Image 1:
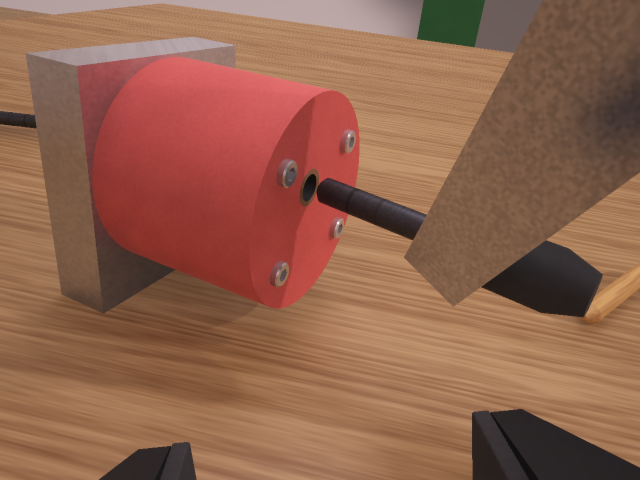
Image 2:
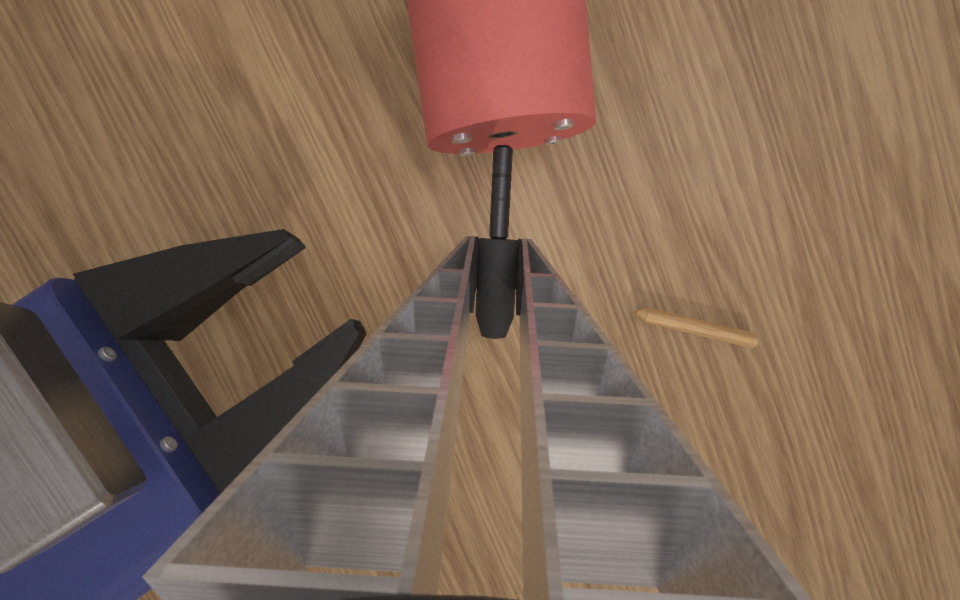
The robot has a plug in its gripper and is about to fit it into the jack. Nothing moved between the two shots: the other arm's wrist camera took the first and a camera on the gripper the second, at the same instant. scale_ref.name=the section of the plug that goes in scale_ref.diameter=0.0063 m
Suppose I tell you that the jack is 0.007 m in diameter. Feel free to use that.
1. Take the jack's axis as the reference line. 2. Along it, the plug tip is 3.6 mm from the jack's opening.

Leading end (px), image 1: (322, 189)
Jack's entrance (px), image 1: (309, 187)
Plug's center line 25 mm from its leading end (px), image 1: (412, 224)
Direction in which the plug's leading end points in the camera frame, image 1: [-0.80, -0.36, 0.48]
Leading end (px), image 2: (503, 146)
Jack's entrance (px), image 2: (503, 134)
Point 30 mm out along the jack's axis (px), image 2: (513, 227)
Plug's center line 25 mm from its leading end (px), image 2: (499, 224)
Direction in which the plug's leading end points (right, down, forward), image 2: [0.05, -0.99, -0.16]
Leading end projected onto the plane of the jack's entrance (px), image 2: (501, 134)
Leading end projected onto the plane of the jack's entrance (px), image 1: (309, 185)
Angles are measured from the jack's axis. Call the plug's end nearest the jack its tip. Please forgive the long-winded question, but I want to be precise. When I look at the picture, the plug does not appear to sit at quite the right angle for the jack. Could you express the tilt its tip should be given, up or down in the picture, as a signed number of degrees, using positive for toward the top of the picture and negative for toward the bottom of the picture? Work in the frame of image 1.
-4°
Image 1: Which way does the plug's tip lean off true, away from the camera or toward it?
Away
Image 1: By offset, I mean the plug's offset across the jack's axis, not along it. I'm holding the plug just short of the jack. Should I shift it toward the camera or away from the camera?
I should shift it away from the camera.
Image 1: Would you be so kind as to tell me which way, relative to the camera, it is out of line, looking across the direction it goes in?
Toward the camera
